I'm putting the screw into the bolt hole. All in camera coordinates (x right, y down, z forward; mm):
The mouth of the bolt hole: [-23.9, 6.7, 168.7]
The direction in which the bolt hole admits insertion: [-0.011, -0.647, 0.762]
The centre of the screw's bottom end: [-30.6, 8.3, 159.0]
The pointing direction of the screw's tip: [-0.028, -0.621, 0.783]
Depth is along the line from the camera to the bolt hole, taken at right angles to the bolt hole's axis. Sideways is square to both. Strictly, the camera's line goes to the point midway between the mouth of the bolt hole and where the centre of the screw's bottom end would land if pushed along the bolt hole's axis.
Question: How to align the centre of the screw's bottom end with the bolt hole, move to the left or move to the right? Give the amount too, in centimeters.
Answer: 0.77 cm right
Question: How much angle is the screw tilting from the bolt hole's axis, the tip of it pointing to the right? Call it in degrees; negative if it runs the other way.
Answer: -1
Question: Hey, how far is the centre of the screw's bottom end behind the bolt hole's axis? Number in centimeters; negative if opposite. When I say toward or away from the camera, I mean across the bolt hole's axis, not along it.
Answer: -0.35
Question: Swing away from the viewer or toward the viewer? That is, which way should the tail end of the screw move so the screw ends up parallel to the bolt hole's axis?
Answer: away
